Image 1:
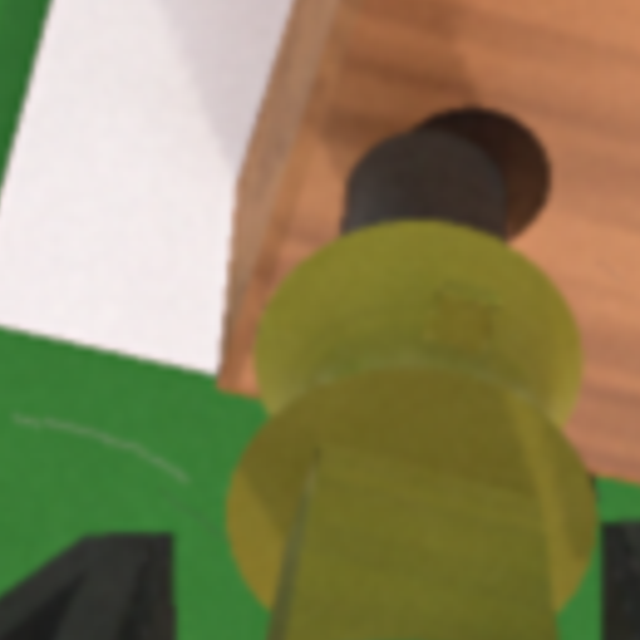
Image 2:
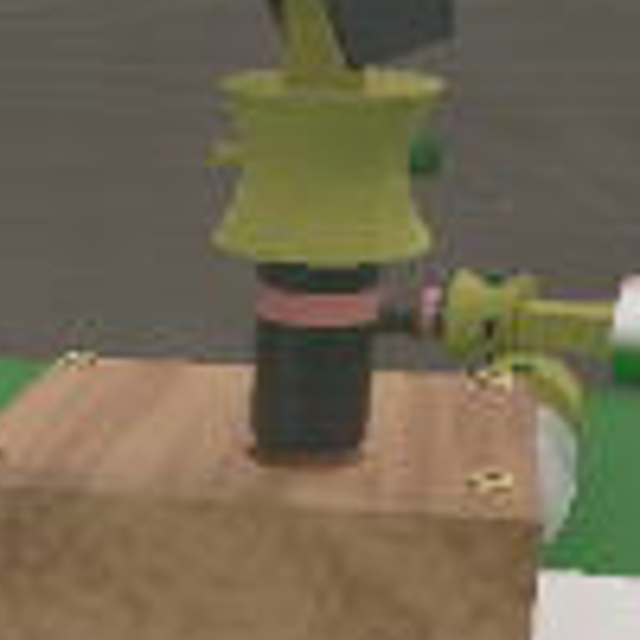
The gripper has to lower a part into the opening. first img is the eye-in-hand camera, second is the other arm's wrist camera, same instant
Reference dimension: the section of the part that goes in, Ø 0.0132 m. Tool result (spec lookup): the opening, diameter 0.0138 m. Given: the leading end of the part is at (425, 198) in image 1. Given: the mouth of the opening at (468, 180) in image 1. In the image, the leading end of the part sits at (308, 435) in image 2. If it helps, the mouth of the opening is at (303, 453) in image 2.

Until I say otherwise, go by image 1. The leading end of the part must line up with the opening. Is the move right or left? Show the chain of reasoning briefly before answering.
Tip at (425, 198), opening at (468, 180)
Gap along the axis ≈ 3.2 mm
Pushed straight in, it lands at (423, 178)
Its miss has a component of 44.3 px left
Scale that way ≈ 12.12 px/mm
Offset = 44.3 / 12.12 = 3.7 mm
=> Right
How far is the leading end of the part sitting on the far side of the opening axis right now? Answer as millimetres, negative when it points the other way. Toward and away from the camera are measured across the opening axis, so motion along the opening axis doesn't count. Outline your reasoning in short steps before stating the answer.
Image 1: tip at (425, 198), opening at (468, 180)
Image 2: tip at (308, 435), opening at (303, 453)
Let g be the gap along the axis, d the offset away from image 1's camera, and s the offset to the right in image 1
s ≈ -3.7 mm
In image 1 it looks 1.0 mm out along the axis: 0.51 g + 0.86 d + 0.02 s = 1.0
In image 2 it looks 2.0 mm out along the axis: 0.96 g + 0.08 d + 0.26 s = 2.0
Solving: g = 3.1 mm, d = -0.6 mm
=> -0.6
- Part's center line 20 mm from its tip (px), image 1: (419, 345)
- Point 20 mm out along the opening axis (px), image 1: (485, 321)
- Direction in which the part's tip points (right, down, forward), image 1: [0.01, -0.36, 0.93]
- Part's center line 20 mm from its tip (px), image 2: (319, 259)
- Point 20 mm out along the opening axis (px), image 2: (311, 280)
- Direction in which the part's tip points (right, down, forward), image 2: [0.01, 0.92, 0.40]
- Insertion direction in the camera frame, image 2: [0.02, 0.94, 0.34]
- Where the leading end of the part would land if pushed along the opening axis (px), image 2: (307, 462)
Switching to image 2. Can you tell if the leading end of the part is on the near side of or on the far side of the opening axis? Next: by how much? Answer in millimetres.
3.7 mm to the near side
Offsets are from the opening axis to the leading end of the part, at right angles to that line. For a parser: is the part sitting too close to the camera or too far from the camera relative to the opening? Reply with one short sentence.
It is too close to the camera.
